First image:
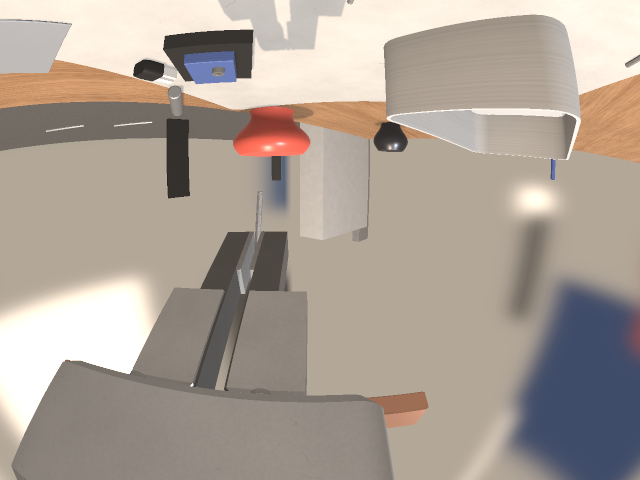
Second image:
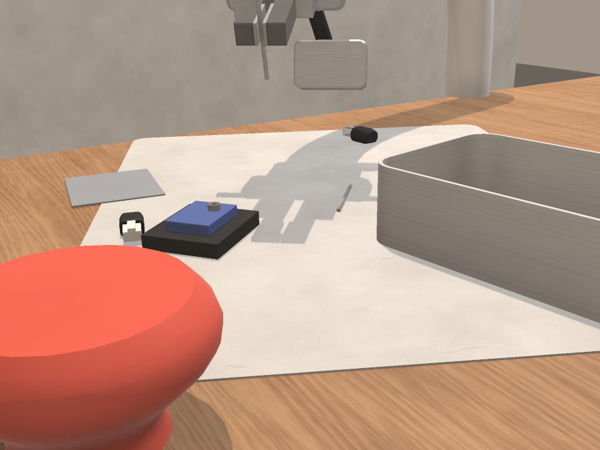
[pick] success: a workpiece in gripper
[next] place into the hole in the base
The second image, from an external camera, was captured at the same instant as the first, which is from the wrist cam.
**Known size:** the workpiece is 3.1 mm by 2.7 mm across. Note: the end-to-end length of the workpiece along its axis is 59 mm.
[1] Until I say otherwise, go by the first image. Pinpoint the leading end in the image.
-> [260, 191]

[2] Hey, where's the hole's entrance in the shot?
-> [218, 74]

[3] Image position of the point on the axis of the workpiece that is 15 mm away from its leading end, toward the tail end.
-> [258, 220]

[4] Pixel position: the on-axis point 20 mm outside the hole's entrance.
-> [216, 103]

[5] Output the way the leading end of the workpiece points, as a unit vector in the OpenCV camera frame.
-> [0.09, -0.97, -0.22]

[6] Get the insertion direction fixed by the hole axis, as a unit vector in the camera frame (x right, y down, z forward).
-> [0.00, -0.97, -0.24]

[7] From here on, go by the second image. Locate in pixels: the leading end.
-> [267, 79]

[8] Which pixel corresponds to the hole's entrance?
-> [213, 203]

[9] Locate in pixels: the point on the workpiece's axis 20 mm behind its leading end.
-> [263, 47]

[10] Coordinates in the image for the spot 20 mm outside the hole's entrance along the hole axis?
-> [211, 174]

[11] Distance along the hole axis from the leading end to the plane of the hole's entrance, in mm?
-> 75.8 mm

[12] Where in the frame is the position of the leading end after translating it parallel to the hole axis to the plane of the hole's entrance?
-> [270, 192]

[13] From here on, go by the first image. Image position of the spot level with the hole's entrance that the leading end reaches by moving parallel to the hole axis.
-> [261, 52]

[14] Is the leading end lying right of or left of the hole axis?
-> Right

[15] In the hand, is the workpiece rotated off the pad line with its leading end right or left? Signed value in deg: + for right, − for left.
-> +5

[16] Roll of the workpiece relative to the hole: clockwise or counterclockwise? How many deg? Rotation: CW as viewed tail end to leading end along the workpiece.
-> Unclear from this view: probably between 19° clockwise and 58° counterclockwise. A closer look or another angle would help.

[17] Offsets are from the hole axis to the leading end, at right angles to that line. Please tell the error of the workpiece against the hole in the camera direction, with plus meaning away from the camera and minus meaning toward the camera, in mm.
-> -34.4 mm

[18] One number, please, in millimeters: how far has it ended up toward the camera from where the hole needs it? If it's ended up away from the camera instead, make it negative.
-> +34.4 mm

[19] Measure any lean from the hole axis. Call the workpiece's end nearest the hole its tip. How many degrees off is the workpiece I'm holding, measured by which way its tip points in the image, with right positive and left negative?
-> 5°

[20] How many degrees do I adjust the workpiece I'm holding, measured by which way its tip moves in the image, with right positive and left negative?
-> -5°

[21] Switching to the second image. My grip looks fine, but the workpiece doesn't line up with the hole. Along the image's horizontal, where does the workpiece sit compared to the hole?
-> To the right of it.

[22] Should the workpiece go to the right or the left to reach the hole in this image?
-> The left
